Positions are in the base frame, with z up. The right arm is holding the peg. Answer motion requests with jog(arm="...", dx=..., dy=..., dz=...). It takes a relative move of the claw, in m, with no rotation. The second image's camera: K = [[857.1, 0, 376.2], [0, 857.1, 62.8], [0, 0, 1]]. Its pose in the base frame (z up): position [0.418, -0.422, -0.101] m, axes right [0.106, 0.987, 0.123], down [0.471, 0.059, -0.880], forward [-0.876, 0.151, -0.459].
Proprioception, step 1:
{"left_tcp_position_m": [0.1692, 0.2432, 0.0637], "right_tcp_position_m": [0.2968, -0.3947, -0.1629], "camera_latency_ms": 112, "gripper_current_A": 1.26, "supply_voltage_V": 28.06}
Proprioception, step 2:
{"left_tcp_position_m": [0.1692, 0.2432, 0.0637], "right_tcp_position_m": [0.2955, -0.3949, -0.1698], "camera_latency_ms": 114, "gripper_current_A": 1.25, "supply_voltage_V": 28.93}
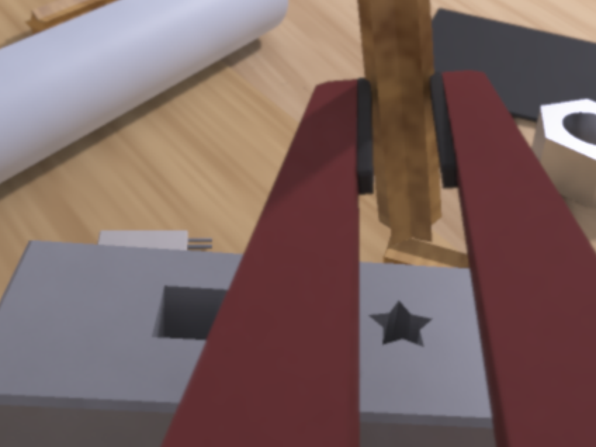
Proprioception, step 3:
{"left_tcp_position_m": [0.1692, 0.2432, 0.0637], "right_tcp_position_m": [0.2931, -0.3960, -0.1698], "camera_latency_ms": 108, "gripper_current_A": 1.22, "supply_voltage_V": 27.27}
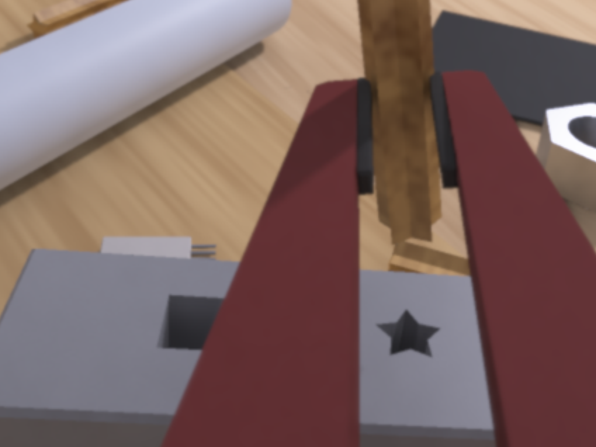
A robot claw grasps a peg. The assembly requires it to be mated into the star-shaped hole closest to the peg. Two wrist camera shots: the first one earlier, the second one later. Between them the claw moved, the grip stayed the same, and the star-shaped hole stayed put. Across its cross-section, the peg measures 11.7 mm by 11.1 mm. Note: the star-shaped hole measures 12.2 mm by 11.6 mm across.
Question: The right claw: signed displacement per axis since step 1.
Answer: [-0.0037, -0.0013, -0.0069]

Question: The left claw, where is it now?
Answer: [0.1692, 0.2432, 0.0637]
